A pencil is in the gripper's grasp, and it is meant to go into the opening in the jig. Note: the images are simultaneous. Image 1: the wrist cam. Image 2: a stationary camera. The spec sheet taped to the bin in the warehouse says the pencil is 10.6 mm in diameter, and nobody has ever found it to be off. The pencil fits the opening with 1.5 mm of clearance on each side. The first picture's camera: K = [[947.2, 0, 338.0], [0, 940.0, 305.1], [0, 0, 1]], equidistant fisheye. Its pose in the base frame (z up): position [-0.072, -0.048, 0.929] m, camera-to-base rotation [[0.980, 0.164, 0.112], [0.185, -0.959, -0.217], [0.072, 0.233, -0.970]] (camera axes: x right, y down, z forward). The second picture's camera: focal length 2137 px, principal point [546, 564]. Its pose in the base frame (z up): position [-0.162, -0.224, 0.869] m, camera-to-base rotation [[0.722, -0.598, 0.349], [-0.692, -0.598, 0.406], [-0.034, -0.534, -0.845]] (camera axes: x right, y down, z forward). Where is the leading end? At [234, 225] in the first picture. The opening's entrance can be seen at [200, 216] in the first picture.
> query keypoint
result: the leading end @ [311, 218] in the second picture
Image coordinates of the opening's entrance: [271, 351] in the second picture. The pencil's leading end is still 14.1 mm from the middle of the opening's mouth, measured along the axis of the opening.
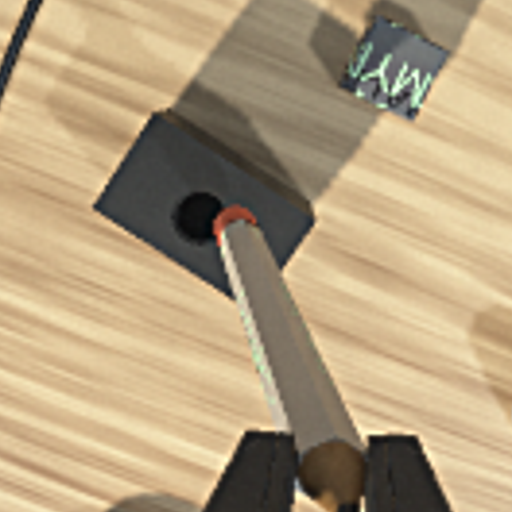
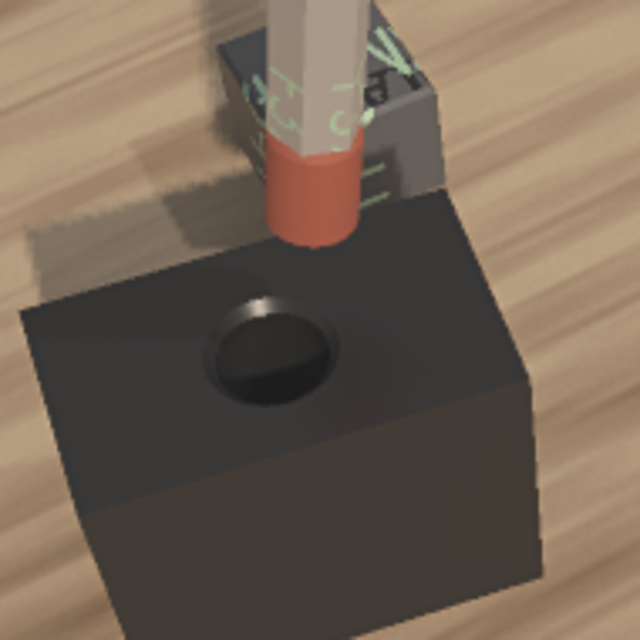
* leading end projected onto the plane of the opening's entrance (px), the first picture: [236, 217]
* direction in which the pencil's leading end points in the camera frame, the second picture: [-0.11, 0.57, 0.81]

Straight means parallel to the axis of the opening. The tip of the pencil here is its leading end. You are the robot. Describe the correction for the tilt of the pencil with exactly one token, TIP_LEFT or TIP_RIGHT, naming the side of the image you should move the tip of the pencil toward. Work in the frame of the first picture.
TIP_RIGHT

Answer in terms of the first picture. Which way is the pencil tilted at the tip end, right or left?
Left
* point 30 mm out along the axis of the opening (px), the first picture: [191, 234]

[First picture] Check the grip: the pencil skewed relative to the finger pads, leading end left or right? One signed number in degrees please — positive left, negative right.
11.5
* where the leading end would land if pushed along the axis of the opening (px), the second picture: [326, 298]
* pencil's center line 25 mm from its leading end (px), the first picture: [244, 250]

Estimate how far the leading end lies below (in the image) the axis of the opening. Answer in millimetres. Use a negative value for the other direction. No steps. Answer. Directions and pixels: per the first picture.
0.4

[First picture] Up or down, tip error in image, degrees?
Up 5.4°

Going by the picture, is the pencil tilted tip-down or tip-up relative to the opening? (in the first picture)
tip-up
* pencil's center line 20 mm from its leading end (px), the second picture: [316, 84]
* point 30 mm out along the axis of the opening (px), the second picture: [230, 174]
